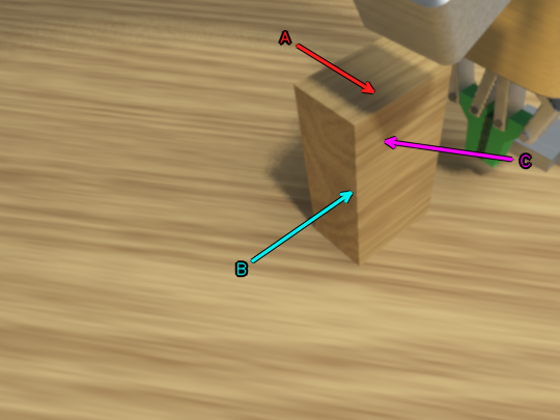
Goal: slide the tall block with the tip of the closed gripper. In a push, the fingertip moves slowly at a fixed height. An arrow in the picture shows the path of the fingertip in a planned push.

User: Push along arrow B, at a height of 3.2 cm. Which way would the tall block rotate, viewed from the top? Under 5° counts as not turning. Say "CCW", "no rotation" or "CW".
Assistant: no rotation

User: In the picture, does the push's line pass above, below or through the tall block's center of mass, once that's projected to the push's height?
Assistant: Through it

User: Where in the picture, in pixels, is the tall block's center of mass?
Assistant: (373, 159)

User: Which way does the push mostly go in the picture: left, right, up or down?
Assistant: right

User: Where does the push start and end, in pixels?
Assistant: From (252, 261) to (350, 193)
